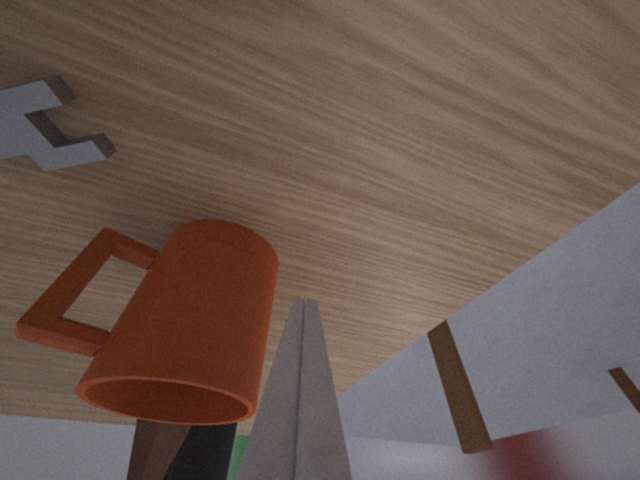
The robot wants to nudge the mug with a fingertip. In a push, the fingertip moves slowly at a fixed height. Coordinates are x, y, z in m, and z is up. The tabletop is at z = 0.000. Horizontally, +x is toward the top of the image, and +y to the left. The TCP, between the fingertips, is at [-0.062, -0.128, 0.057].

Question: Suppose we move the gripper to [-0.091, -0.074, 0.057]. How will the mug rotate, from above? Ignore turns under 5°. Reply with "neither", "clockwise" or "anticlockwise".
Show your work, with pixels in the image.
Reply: The push goes from [305, 303] to [199, 334].
In the image, it goes mostly left.
The center of mass is at [197, 304]. Projected to the push's height, it's at [184, 338].
The push's line passes through the center of mass.
Pushing left, through the center of mass, slides it with almost no turn.
Answer: neither
